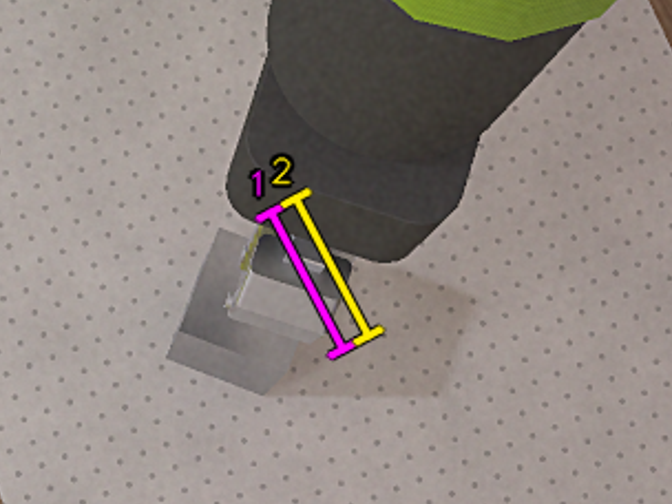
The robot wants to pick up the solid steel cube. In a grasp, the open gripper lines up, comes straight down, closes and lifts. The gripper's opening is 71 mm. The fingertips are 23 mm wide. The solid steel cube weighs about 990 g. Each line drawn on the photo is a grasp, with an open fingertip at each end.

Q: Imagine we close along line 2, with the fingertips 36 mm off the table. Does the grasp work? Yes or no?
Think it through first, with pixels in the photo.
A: Open fingertips: [295, 198] and [368, 335]
Way in: clear.
The fingers overlap it by 14 mm from their tips.
They meet a corner or a slope.
That's too steep for friction to hold.
Answer: No
